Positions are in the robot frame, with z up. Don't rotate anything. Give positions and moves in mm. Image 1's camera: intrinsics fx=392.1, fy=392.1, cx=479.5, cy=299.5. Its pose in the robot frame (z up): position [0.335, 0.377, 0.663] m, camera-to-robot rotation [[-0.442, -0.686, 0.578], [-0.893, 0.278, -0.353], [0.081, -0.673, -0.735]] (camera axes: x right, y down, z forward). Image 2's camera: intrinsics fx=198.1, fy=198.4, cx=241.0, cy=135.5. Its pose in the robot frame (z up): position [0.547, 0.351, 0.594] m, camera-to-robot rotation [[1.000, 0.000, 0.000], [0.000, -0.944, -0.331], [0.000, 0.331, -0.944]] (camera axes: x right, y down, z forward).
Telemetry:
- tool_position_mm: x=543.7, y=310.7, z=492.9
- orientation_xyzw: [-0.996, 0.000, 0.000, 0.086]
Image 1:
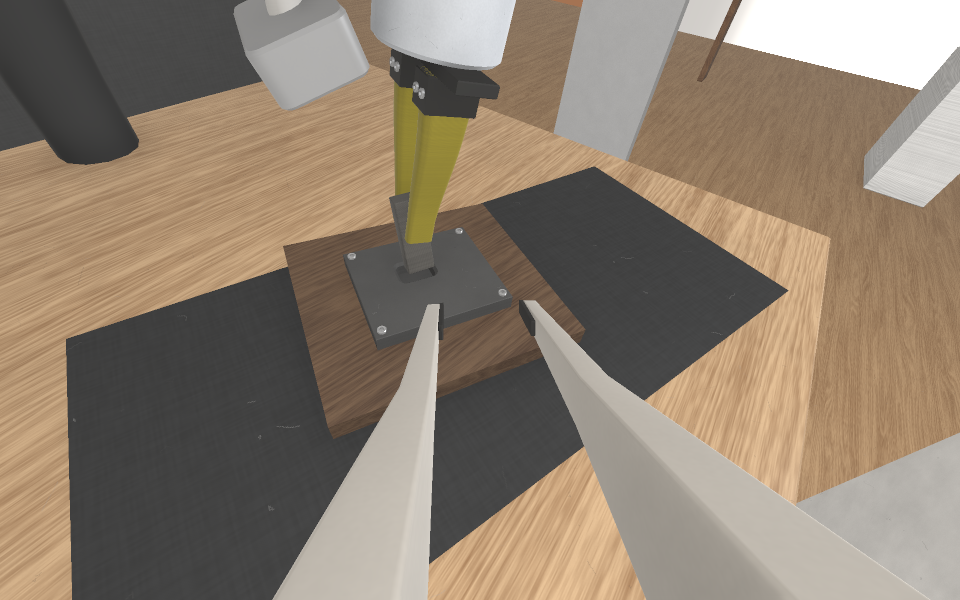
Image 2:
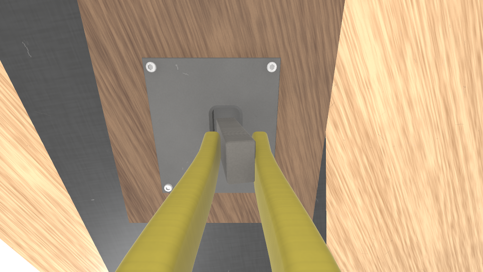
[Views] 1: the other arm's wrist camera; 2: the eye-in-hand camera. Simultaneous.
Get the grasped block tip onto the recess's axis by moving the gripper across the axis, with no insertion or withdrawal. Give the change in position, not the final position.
x=0.0, y=3.0, z=0.0
